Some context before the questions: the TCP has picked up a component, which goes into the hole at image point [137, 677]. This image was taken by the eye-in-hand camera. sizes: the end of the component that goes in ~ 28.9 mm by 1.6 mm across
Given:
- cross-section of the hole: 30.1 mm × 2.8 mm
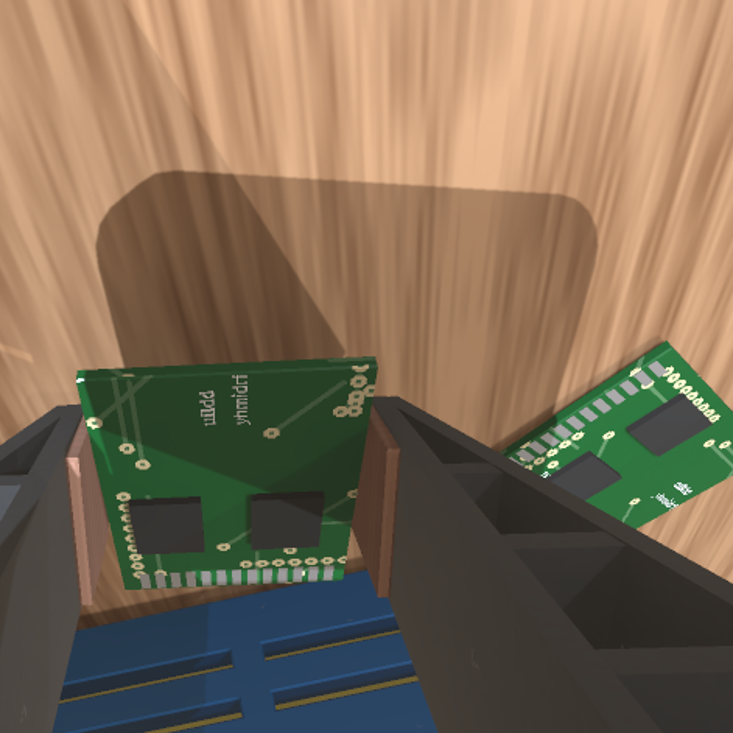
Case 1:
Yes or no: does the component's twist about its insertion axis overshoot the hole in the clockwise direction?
Yes

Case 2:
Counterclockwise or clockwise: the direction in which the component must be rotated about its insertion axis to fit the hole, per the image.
counterclockwise

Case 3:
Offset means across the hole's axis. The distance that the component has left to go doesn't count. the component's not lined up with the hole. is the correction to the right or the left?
to the left

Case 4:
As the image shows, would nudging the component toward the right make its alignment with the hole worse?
Yes

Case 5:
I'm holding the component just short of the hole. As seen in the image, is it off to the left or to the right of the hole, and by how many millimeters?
To the right, 17.8 mm

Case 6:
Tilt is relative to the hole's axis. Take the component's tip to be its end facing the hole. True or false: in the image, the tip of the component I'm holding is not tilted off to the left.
False

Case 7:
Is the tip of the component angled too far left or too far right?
Too far left
